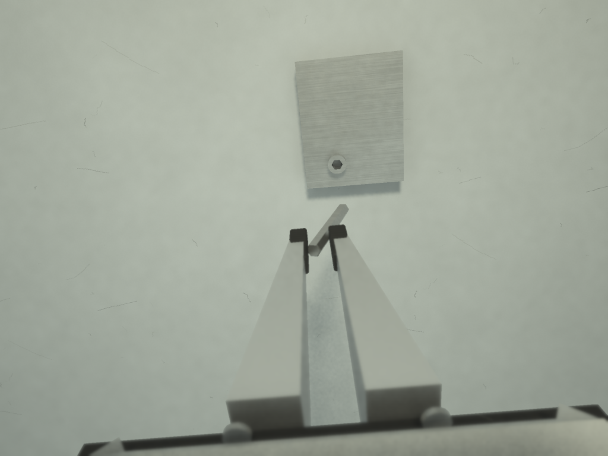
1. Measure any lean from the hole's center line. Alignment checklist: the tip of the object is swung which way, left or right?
right
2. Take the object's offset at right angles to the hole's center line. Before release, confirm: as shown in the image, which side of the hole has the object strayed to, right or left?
Right
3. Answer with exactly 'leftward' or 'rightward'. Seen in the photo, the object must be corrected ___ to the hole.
leftward
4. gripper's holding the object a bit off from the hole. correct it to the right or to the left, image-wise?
to the left
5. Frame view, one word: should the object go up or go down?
up
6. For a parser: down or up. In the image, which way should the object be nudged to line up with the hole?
up
